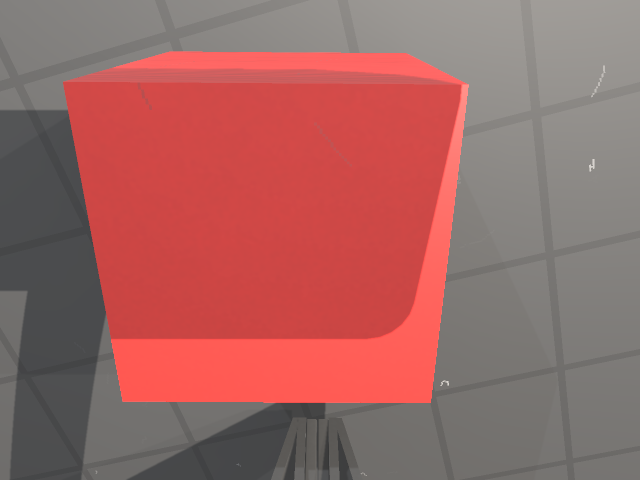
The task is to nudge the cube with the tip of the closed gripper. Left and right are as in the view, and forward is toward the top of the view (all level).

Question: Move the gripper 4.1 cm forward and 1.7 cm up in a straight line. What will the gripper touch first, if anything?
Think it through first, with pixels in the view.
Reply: Path of the gripper's tip: [317, 442] to [314, 328]
Height above the table: 1.0 cm to 2.7 cm
After 3.2 cm, a finger hits the cube at [283, 399].
Answer: The cube
